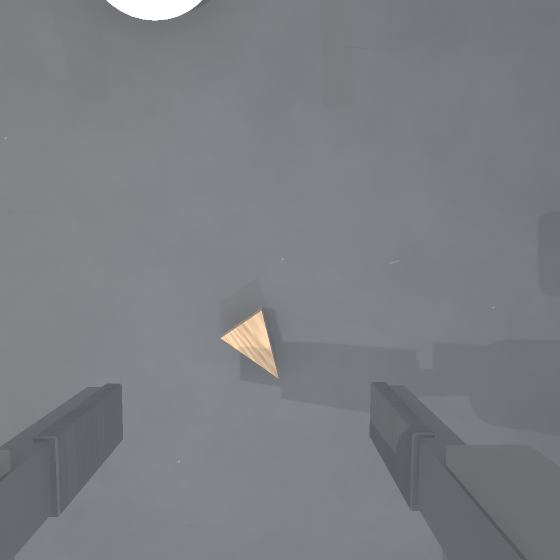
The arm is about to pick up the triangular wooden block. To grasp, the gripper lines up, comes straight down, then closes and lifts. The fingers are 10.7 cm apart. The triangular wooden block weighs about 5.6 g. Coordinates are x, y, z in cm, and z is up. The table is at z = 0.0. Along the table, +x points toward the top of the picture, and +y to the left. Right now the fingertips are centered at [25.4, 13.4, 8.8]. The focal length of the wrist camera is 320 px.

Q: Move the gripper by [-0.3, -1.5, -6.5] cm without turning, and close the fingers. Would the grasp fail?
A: Yes.

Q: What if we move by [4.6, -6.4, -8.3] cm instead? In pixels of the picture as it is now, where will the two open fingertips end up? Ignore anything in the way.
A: [271, 287] and [425, 288]

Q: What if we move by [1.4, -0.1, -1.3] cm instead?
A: [137, 369] and [365, 368]

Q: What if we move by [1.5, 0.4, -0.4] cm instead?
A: [116, 374] and [358, 373]

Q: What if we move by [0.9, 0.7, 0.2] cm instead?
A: [103, 392] and [355, 390]

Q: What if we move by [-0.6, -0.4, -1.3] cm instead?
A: [145, 410] and [370, 408]

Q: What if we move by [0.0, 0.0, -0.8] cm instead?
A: [131, 403] and [365, 401]

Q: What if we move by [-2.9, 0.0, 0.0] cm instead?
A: [124, 475] and [368, 472]

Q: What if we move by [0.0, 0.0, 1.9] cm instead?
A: [98, 436] and [385, 433]
